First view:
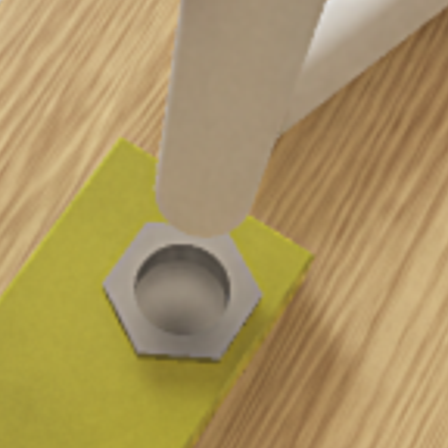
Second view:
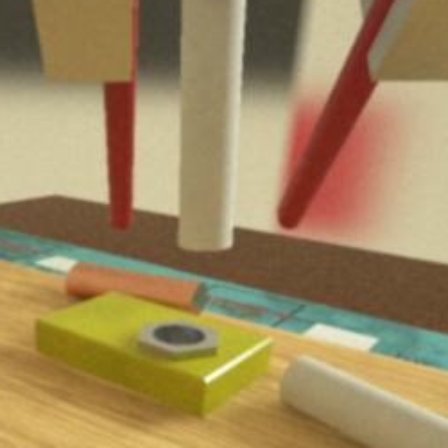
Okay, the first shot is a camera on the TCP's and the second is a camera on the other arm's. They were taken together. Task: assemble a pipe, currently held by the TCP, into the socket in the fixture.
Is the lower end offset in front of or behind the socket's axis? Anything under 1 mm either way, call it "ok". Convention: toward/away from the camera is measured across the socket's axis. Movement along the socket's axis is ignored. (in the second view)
In front

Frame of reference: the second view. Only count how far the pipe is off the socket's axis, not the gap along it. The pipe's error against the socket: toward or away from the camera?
Toward

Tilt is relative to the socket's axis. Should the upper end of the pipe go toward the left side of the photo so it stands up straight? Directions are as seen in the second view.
No

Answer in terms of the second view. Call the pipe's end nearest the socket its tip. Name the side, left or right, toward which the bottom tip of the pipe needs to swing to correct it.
left

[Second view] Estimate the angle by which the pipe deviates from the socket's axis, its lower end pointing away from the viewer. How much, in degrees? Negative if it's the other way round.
1
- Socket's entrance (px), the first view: (182, 288)
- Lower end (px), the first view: (204, 190)
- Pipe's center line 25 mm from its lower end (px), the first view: (215, 146)
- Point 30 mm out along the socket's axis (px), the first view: (190, 245)
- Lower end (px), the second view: (204, 244)
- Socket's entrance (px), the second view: (178, 334)
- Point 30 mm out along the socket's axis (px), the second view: (184, 272)
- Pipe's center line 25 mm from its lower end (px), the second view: (207, 183)
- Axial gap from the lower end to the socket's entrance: 43.6 mm
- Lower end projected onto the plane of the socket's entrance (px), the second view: (195, 337)
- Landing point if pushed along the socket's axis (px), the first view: (190, 260)

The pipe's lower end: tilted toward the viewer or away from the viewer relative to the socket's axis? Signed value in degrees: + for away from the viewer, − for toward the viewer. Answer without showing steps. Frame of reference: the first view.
3

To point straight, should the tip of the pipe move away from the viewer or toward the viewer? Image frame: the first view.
toward
